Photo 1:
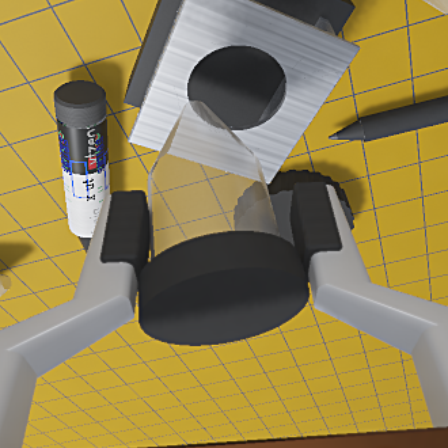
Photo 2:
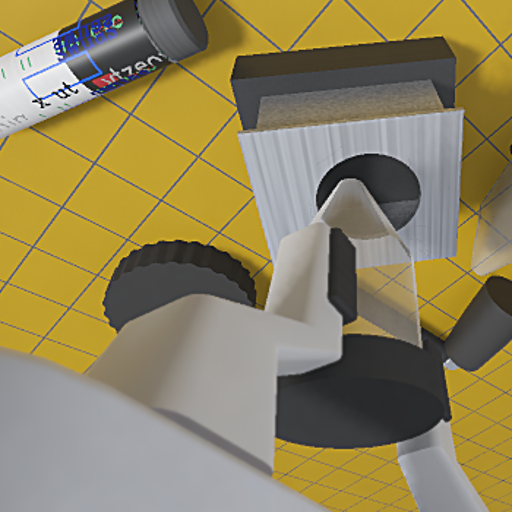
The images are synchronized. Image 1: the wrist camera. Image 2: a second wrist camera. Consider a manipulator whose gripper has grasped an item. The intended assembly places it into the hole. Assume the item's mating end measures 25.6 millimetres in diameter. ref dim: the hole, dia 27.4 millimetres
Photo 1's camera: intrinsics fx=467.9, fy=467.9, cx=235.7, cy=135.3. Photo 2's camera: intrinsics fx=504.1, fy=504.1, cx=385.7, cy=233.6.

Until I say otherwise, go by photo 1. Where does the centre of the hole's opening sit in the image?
(237,90)

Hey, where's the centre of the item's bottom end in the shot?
(194,110)

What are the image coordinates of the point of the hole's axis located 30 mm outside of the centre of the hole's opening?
(245,162)

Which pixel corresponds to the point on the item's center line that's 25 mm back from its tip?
(206,187)

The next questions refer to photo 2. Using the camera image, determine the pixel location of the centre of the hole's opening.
(369,199)

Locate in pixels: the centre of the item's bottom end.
(350,188)

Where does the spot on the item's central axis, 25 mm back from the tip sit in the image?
(350,276)

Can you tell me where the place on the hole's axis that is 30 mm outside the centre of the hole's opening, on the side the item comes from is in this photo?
(382,281)

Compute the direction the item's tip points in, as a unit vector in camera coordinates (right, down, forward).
[-0.04, -0.76, 0.65]

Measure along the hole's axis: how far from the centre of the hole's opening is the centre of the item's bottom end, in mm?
9 mm

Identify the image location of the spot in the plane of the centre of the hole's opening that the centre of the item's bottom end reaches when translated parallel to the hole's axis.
(348,166)

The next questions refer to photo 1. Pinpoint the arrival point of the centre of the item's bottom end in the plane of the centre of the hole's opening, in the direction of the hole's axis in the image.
(195,90)

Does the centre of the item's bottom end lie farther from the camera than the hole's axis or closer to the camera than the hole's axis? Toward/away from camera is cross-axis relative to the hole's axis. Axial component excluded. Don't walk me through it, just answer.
Closer

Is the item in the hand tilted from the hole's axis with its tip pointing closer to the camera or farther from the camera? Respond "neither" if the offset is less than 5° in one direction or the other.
Closer

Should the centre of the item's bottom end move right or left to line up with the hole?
Right

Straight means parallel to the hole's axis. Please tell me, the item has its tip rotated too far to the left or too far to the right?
Too far to the left.

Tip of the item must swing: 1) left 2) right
2
